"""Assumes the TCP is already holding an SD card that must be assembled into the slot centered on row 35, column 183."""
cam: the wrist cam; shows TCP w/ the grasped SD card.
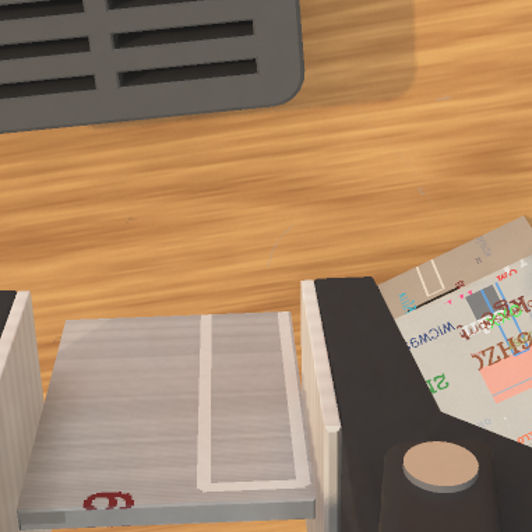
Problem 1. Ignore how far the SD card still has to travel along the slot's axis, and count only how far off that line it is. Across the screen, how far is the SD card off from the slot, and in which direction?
3 mm to the right

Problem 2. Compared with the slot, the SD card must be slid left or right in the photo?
Left

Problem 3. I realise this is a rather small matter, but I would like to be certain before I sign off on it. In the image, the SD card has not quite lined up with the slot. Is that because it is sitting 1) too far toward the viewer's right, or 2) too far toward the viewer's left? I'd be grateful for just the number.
1

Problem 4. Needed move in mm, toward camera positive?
11 mm

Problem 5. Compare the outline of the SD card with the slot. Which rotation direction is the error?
Clockwise

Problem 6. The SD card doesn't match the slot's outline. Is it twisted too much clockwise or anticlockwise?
clockwise
